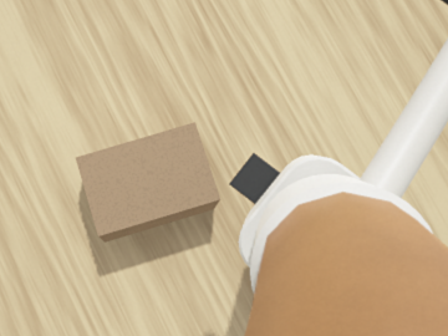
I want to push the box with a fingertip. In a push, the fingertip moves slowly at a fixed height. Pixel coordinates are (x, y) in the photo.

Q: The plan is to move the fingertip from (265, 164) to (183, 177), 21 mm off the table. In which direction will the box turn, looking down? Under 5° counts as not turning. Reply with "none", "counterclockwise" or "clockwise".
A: none
